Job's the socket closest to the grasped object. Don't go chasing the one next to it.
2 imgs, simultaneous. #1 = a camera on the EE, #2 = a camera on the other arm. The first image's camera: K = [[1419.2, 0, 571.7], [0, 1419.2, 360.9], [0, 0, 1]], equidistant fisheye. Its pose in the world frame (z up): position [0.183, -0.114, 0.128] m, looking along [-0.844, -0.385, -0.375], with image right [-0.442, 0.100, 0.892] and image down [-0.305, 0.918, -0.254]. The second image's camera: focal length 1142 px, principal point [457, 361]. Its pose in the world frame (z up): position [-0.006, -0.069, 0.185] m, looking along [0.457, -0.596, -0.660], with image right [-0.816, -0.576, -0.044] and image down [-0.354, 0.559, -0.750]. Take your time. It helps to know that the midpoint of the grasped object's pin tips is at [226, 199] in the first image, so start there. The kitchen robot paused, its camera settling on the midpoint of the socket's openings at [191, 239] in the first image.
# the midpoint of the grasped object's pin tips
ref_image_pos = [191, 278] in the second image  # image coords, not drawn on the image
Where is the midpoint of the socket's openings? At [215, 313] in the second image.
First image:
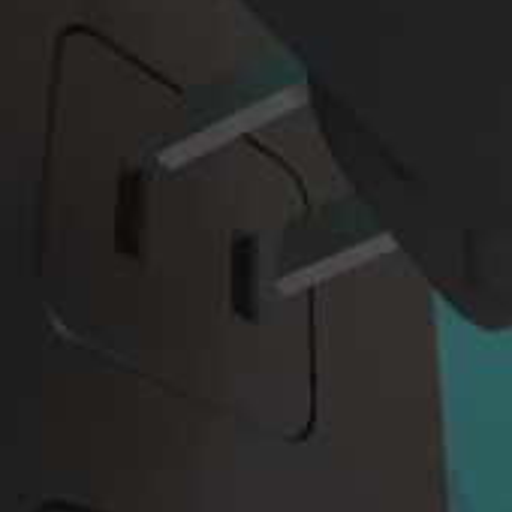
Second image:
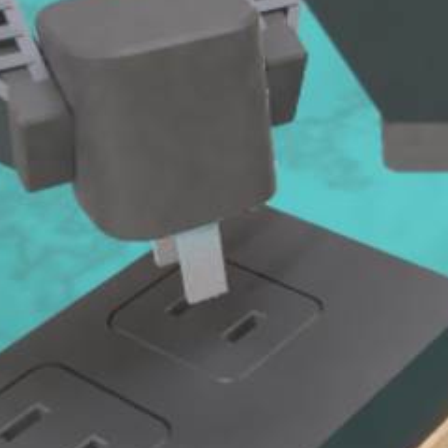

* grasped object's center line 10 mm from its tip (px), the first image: [347, 141]
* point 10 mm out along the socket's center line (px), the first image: [303, 196]
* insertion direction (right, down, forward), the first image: [-0.89, 0.25, 0.37]
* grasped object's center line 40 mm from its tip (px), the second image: [151, 41]
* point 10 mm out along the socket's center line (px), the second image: [203, 264]
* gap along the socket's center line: 6.0 mm
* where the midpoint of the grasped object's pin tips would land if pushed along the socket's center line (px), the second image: [198, 307]
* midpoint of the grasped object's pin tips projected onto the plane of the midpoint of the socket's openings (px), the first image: [160, 226]
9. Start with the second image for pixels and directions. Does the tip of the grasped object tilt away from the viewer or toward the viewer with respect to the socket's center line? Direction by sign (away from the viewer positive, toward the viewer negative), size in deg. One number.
-2.5
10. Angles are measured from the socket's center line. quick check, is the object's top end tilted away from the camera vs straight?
yes
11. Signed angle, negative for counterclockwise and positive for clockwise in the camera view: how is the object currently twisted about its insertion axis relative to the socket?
21.1°
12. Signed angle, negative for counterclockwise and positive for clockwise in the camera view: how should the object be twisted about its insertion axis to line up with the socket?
-21.1°
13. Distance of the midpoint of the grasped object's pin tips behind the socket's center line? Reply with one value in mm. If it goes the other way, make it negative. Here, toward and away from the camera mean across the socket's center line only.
2.5
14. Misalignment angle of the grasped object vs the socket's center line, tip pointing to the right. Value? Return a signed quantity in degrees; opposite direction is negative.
-3.7
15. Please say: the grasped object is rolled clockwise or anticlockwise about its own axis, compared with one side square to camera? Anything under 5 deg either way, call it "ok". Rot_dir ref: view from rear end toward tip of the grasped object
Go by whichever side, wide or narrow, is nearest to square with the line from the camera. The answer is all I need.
anticlockwise
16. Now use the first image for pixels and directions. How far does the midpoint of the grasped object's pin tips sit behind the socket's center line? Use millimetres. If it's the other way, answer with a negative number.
-3.0
